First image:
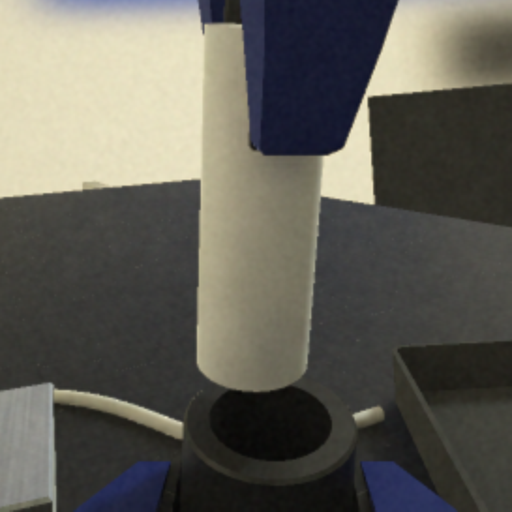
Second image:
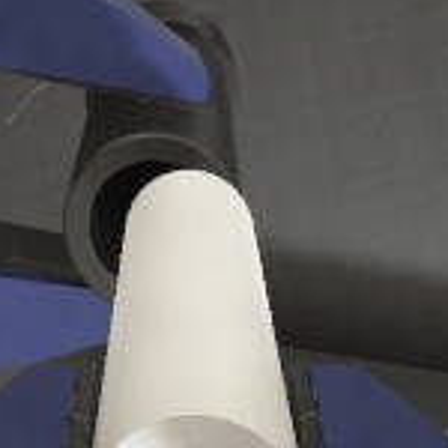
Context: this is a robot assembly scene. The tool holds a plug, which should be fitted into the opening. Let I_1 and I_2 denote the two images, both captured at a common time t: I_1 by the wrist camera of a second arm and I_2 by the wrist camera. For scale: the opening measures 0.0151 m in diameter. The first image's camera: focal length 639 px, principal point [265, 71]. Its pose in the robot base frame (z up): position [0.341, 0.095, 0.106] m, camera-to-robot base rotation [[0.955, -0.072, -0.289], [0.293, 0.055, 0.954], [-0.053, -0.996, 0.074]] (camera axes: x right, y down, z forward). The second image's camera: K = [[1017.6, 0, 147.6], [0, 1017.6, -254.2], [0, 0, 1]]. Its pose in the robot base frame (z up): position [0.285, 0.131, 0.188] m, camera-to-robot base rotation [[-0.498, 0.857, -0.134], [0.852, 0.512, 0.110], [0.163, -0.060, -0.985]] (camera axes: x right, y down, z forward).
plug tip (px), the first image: [252, 358]
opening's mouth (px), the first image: [270, 417]
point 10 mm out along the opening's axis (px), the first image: [274, 340]
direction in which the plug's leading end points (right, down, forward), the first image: [-0.05, 0.99, 0.10]
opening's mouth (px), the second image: [153, 225]
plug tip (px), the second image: [189, 233]
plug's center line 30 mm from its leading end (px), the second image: [193, 412]
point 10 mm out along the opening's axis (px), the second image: [151, 269]
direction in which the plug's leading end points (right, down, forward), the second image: [0.03, 0.00, 1.00]
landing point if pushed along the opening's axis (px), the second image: [189, 211]
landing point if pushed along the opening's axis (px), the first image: [249, 398]
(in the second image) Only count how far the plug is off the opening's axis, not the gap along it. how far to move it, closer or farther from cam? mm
farther, 1.8 mm
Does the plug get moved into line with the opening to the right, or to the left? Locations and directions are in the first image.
right
